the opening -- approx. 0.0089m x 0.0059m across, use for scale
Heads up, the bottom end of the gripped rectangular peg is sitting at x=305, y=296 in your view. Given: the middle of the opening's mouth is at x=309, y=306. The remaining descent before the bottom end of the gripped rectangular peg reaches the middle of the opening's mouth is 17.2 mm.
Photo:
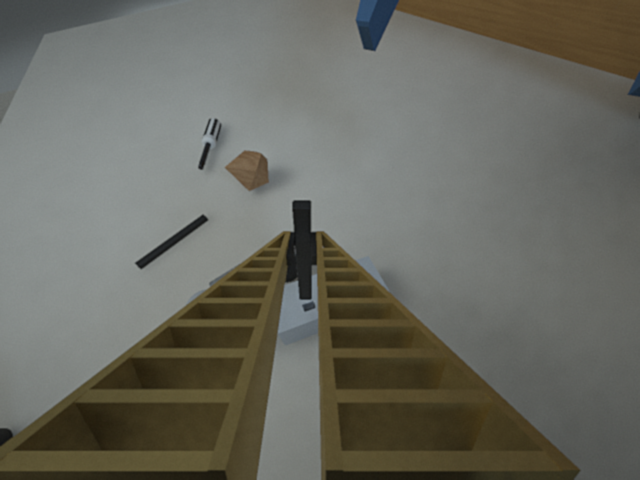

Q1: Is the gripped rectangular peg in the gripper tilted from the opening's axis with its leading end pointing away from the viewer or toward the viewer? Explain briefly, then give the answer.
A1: If it were straight, the gripped rectangular peg would be seen about 27° from end-on
It's seen about 29° from end-on
Its top leans 29 - 27 = 2° away from the viewer, so its leading end points toward the viewer
Final answer: Toward
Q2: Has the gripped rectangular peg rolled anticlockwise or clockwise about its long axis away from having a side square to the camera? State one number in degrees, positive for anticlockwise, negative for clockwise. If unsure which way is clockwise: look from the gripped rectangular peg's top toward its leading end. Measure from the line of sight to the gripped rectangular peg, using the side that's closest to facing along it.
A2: -3
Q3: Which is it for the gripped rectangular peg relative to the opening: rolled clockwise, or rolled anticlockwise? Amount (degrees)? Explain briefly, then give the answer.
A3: Across its leading end, its midline runs from x=299, y=296 to x=312, y=296
Matched to the opening, that would run from x=299, y=298 to x=311, y=294
So it's rolled about 19° clockwise
Final answer: Clockwise, 19°
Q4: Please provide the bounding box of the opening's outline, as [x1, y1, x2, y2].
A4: [302, 300, 316, 312]
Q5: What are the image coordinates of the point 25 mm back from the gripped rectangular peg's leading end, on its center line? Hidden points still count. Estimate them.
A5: x=304, y=275
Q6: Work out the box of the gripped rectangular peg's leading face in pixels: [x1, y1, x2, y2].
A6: [299, 292, 312, 299]
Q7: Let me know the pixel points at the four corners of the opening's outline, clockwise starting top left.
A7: x=302, y=304, x=313, y=300, x=316, y=307, x=304, y=312
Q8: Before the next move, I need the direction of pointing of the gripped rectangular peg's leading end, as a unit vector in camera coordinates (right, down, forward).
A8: [0.00, 0.65, 0.76]
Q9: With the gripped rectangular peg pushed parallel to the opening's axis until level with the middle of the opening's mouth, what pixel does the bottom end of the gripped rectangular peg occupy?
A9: x=308, y=306
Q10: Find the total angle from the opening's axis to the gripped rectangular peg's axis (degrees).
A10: 7°
